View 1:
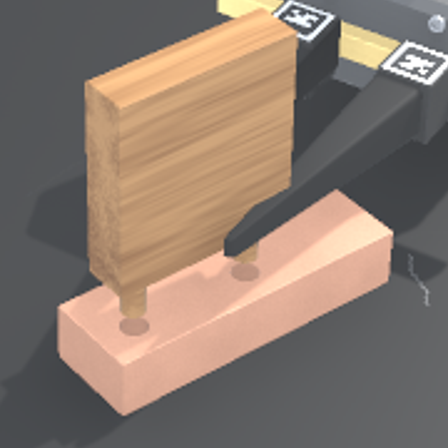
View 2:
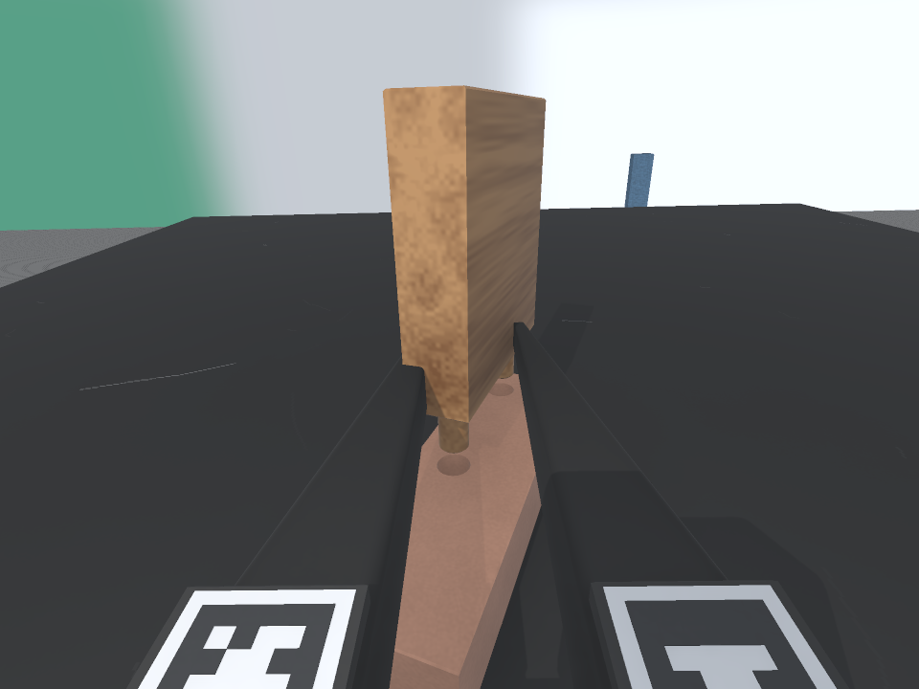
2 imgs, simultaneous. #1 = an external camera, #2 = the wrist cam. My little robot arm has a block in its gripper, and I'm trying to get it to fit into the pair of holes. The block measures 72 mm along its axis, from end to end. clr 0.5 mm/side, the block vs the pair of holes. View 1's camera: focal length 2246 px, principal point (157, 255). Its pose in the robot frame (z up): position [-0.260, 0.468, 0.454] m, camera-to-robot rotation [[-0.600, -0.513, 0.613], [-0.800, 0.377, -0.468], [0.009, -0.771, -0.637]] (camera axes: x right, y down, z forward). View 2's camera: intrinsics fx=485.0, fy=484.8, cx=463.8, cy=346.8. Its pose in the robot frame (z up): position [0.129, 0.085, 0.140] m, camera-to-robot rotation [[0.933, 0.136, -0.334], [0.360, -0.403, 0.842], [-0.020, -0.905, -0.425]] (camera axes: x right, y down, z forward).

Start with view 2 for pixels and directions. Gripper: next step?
It's lined up and straight, so guide it straight in.

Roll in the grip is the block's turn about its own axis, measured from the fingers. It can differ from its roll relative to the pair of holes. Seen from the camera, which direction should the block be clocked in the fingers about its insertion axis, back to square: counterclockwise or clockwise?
counterclockwise
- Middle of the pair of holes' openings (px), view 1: (190, 298)
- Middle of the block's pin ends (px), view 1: (189, 283)
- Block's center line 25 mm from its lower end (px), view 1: (190, 209)
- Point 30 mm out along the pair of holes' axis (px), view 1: (192, 209)
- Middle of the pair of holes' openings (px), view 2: (479, 422)
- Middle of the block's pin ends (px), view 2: (480, 405)
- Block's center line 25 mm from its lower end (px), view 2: (481, 316)
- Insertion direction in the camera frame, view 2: [0.02, 0.90, 0.42]
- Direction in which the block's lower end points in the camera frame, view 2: [0.01, 0.91, 0.42]
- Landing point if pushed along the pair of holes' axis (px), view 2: (480, 422)
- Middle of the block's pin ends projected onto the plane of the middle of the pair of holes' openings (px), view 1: (189, 298)
